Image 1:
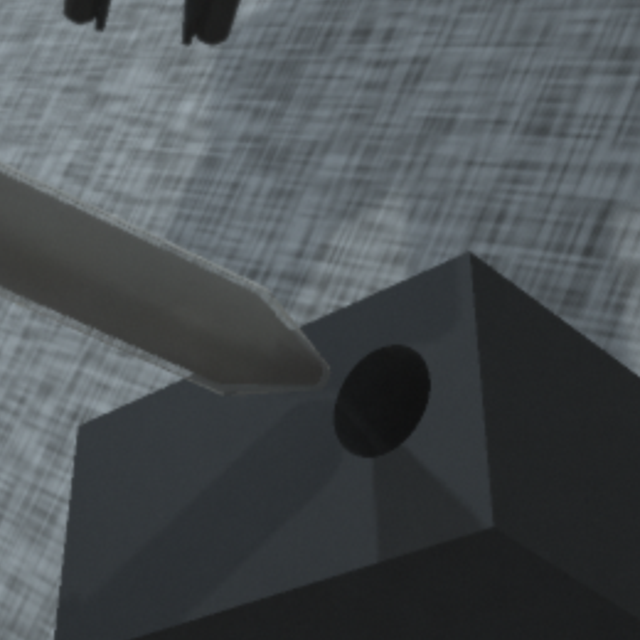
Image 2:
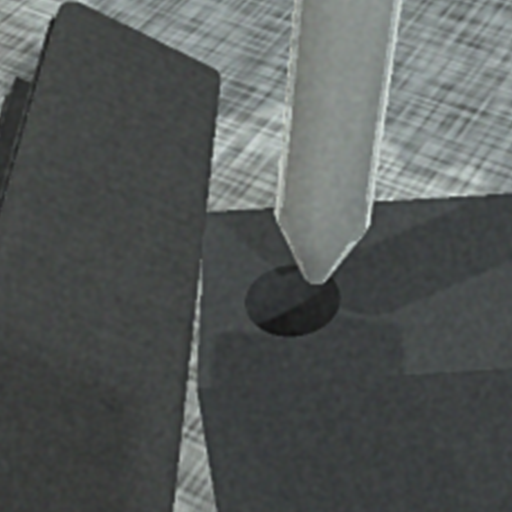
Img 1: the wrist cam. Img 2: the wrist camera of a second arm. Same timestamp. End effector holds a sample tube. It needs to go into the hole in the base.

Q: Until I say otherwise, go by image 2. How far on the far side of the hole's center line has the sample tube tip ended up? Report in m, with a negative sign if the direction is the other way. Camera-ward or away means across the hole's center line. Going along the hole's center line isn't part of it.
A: -0.0013
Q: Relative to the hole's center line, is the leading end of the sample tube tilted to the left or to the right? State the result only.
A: left
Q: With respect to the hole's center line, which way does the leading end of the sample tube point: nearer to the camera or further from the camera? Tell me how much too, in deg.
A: nearer, 2°
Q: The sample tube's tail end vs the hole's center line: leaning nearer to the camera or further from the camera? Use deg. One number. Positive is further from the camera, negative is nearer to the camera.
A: 2
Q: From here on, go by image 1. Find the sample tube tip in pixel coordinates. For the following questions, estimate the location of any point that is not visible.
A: (320, 376)
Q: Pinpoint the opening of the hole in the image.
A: (380, 400)
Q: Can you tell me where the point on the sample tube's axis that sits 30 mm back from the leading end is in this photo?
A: (65, 259)
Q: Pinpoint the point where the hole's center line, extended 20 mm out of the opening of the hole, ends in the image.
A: (237, 306)
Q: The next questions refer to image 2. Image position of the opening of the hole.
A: (292, 299)
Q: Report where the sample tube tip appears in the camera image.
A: (315, 276)
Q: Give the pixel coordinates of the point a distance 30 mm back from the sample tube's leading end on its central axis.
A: (339, 73)
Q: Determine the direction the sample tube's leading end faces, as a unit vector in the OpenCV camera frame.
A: [-0.10, 0.80, 0.59]
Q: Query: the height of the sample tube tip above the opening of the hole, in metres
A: 0.0051 m
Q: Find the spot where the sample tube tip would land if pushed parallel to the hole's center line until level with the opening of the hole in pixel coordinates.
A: (317, 305)
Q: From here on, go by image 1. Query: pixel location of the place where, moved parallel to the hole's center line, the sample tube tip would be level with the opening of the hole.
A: (356, 399)
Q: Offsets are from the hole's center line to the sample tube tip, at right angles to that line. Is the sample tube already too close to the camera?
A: No
